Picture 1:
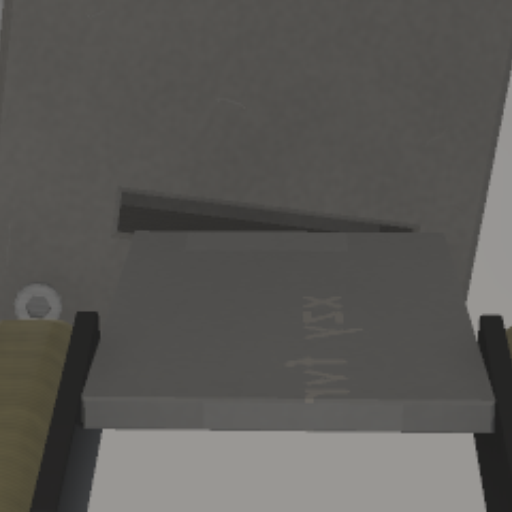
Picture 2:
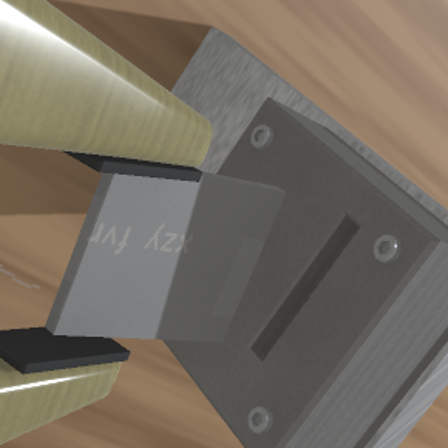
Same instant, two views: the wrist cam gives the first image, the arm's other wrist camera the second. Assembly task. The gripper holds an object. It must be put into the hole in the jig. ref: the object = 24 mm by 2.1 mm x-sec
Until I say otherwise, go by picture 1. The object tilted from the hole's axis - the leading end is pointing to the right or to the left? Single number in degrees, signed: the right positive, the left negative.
8.0
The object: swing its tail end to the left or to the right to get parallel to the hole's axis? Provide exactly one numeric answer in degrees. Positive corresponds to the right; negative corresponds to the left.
8.0
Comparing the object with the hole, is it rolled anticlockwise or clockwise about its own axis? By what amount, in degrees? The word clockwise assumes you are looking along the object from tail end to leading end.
anticlockwise, 8.8°
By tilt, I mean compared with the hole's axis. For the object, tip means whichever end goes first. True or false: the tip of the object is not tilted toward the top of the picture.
False
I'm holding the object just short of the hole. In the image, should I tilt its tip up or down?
Down
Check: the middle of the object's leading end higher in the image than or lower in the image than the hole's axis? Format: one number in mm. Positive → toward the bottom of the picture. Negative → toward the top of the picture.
-1.3
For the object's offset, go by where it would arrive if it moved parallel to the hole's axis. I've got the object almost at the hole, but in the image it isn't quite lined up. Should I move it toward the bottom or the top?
bottom
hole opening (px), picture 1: (267, 231)
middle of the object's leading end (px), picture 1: (288, 243)
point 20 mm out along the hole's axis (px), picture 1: (301, 288)
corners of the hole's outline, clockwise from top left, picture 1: (122, 192), (414, 229), (407, 268), (117, 232)
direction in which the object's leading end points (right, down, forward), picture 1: [0.03, -0.38, 0.92]
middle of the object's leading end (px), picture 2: (249, 265)
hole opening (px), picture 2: (301, 289)
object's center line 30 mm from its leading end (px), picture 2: (92, 246)
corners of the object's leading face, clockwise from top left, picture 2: (277, 186), (287, 192), (223, 342), (214, 335)
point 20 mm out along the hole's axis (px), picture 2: (210, 255)
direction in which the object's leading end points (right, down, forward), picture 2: [0.71, 0.08, 0.70]
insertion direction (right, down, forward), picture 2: [0.71, 0.25, 0.66]
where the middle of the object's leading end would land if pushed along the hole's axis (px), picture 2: (297, 283)
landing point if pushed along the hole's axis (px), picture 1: (271, 216)
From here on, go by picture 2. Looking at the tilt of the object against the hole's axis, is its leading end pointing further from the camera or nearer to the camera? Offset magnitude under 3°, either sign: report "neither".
further
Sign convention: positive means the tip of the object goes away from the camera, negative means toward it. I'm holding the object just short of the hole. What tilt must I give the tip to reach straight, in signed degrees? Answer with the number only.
-4.0
